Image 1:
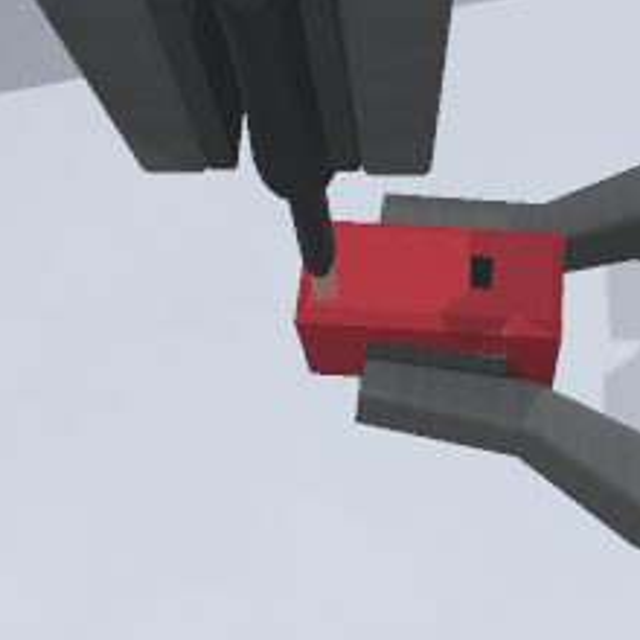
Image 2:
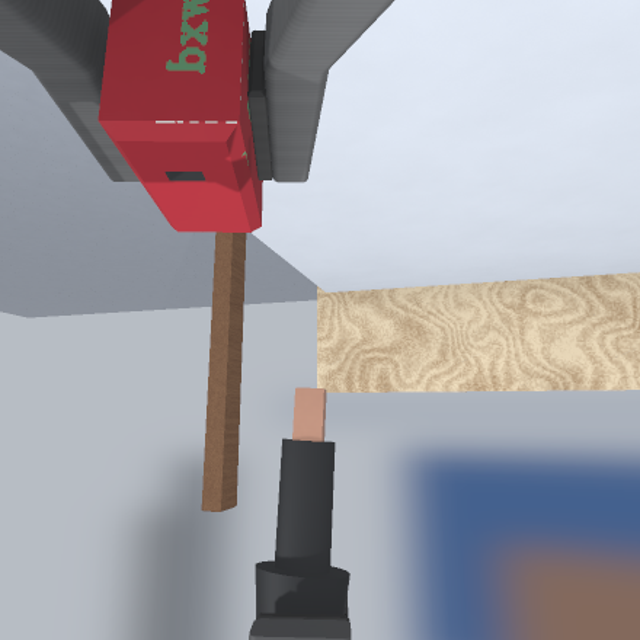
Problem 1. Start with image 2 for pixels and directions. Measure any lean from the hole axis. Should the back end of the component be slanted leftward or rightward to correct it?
It should be slanted rightward.
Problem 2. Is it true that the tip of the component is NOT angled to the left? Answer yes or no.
yes
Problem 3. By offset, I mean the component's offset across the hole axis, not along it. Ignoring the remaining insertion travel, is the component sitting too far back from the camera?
Yes.
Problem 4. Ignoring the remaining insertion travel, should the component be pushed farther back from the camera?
No.
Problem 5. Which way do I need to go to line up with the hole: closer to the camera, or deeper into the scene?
Closer to the camera.
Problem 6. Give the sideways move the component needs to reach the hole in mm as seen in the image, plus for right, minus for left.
-15 mm
